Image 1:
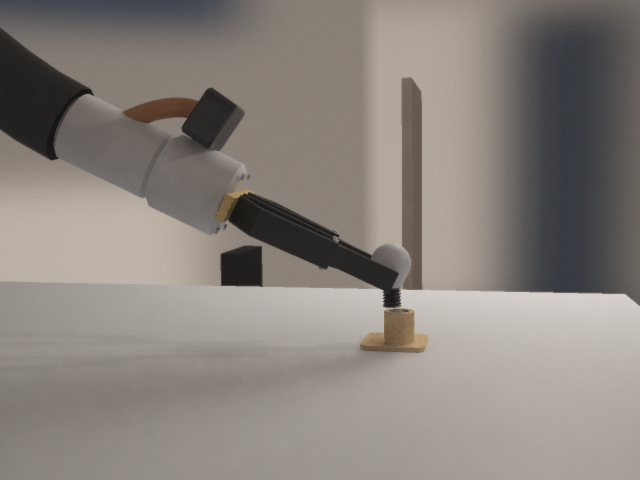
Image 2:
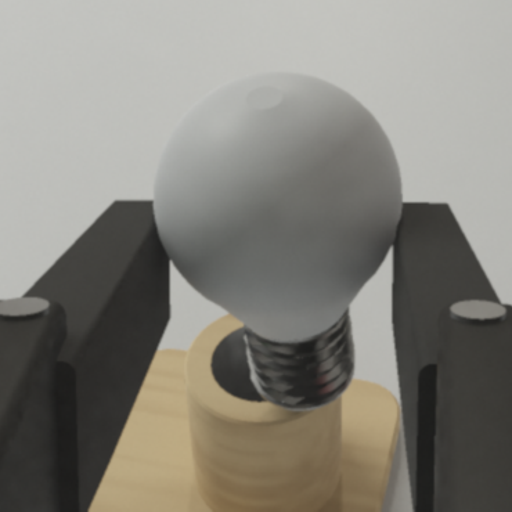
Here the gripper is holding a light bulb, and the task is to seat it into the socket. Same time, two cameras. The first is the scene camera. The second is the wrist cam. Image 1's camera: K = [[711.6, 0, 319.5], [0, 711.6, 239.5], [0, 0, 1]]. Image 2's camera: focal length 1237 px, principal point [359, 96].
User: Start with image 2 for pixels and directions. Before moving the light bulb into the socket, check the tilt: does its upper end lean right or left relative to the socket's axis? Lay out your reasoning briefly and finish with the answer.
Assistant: Lower end at [304, 371]
30 mm back along its center line: [279, 202]
If it were straight, that would be at [301, 197]
The difference has a component of 21.8 px left
At about 8.53 px/mm, that's 21.8 / 8.53 = 2.6 mm
Its upper end leans asin(2.6 / 30) = 5° that way, so its lower end points right
So: left
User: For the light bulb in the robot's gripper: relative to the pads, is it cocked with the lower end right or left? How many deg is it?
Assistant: 5 degrees right
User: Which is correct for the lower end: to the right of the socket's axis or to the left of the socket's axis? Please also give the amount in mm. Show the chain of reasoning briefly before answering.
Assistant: Lower end at [304, 371], socket at [263, 361]
Gap along the axis ≈ 4.0 mm
Pushed straight in, it lands at [304, 392]
Its miss has a component of 40.3 px right
Scale that way ≈ 7.4 px/mm
Offset = 40.3 / 7.4 = 5.4 mm
So: 5.4 mm right
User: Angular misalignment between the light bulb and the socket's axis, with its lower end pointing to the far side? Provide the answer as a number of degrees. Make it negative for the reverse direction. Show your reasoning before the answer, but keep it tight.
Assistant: If it were straight, the light bulb would be seen about 42° from end-on
It's seen about 41° from end-on
Its upper end leans 42 - 41 = 1° to the near side, so its lower end points to the far side
So: 1
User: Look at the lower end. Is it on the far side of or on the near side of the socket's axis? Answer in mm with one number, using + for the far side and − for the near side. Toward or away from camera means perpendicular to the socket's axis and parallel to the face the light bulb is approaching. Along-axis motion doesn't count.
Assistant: -5.8
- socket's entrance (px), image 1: [399, 310]
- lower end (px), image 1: [392, 306]
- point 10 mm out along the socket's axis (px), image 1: [399, 297]
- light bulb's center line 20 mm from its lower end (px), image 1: [391, 279]
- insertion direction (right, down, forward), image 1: [0.01, 1.00, 0.10]
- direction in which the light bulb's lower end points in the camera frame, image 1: [0.04, 1.00, 0.01]
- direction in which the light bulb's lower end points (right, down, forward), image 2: [0.07, 0.79, 0.60]
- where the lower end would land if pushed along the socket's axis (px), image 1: [392, 312]
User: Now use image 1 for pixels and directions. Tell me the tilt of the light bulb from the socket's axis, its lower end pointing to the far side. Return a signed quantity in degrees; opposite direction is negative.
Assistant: -5
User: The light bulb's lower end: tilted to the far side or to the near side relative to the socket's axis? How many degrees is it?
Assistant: 5 degrees to the near side
